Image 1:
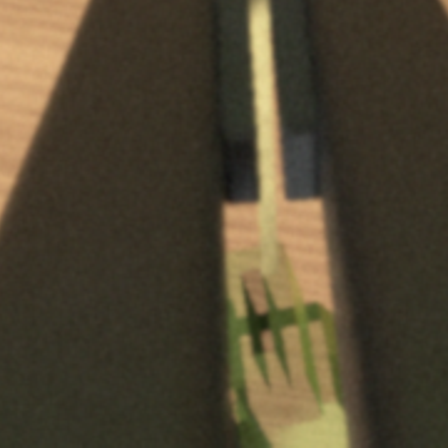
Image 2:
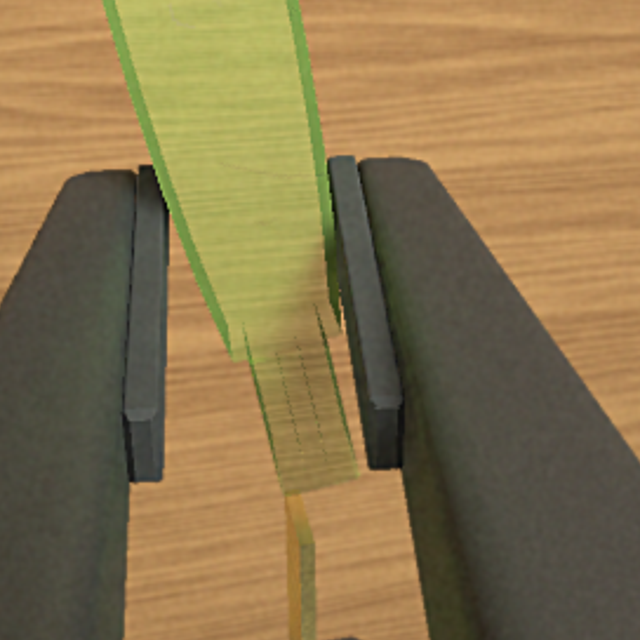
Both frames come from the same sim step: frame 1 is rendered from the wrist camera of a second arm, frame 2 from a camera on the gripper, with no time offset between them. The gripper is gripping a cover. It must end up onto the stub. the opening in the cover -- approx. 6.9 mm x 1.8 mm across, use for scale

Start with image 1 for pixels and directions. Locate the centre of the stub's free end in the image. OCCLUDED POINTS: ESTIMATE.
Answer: [267, 242]
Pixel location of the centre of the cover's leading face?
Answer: [256, 311]
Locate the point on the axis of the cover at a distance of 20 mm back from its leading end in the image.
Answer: [294, 394]
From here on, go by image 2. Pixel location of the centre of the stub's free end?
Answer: [299, 516]
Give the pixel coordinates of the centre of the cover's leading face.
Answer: [314, 459]
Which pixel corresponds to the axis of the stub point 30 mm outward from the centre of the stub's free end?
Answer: [292, 203]
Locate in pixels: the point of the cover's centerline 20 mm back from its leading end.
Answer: [256, 222]
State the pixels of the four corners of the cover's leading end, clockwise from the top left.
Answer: [272, 440], [343, 423], [361, 480], [283, 500]
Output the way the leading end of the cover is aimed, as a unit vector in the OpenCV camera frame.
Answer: [0.23, 0.95, 0.20]
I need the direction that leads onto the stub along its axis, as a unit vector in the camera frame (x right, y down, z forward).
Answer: [0.03, 0.88, 0.47]
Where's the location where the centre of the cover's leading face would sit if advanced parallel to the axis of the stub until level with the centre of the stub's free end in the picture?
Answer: [315, 522]
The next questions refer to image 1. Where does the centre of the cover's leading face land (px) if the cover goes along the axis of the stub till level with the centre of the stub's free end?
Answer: [253, 252]
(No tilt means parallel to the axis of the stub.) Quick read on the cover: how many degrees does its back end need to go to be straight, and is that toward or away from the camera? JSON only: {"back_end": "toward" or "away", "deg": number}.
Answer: {"back_end": "toward", "deg": 18.5}
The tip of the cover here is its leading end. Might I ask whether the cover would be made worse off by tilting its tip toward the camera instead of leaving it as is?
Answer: Yes
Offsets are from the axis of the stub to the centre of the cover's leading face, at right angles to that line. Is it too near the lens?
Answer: Yes
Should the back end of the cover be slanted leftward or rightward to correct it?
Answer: It should be slanted leftward.
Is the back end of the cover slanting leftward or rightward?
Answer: It slants rightward.
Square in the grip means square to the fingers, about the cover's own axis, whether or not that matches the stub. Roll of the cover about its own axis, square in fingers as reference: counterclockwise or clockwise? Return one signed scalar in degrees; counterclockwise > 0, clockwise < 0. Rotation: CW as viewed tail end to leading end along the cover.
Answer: 1.8
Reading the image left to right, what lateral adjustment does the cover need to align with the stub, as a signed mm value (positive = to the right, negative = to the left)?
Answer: +1 mm
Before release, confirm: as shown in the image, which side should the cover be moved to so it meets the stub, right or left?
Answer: Right
